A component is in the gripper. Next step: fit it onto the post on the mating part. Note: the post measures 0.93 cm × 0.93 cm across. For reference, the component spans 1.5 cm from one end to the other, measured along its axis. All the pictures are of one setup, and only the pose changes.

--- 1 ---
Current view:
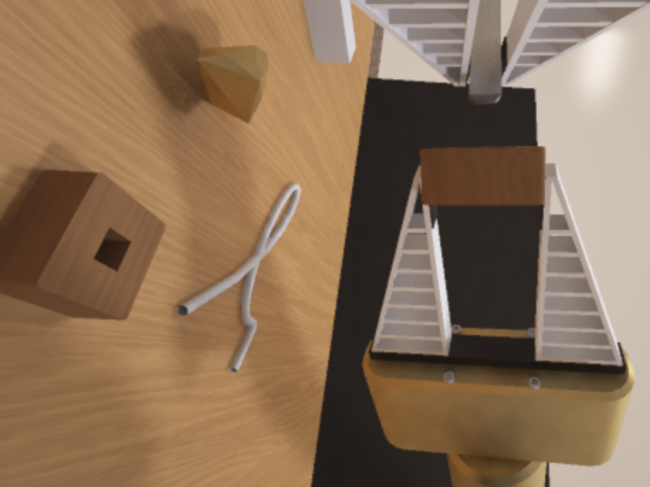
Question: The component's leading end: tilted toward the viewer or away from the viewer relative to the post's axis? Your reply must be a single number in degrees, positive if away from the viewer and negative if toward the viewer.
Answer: -5

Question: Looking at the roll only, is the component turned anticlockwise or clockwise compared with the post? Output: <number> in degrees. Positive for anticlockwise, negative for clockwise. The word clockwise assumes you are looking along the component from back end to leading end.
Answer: 7

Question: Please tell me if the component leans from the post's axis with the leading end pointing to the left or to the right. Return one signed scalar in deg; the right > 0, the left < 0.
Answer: 0

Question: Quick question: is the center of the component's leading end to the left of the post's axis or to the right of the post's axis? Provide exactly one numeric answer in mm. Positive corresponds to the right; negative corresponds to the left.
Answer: 0.0

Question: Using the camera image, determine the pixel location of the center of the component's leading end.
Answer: (485, 147)

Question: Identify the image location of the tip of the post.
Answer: (484, 101)

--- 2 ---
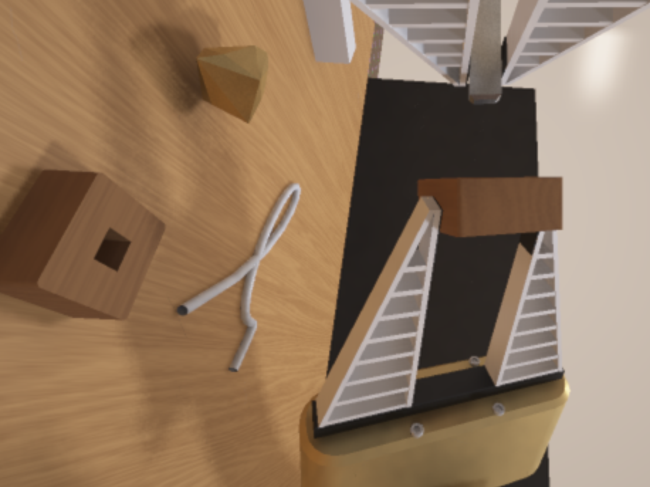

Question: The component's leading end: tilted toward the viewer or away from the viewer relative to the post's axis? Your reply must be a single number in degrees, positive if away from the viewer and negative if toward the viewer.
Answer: 0

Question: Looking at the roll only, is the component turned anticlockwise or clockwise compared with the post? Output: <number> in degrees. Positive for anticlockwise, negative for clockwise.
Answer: -24

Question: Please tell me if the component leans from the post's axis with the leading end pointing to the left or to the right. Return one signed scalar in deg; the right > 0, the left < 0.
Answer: 0

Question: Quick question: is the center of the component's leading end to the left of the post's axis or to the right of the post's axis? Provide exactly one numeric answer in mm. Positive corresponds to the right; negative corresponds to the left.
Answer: 0.0

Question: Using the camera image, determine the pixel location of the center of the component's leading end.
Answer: (485, 178)

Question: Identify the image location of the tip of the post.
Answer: (484, 101)

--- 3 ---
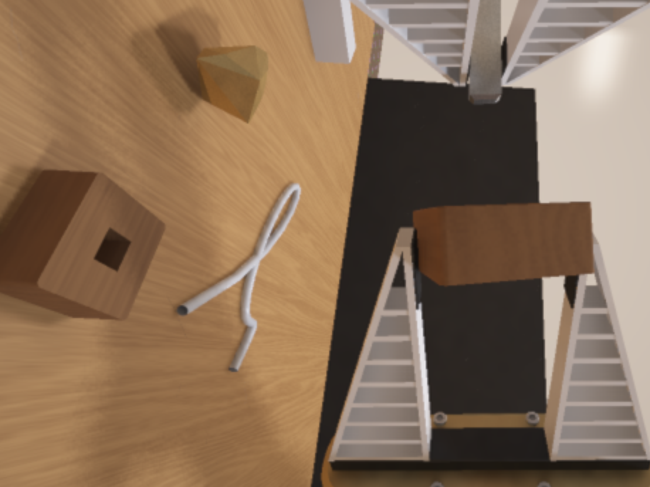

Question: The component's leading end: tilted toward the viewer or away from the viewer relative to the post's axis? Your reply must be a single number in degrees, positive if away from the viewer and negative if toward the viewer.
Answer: 5

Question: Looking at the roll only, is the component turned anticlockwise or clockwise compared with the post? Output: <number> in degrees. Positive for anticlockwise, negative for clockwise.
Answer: -15

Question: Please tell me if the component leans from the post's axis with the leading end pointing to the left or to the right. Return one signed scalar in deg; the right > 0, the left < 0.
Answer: -2

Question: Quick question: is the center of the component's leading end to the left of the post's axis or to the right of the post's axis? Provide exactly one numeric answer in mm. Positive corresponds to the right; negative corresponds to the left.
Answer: 1.6

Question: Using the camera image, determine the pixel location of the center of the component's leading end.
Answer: (491, 206)

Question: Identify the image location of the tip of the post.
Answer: (484, 101)
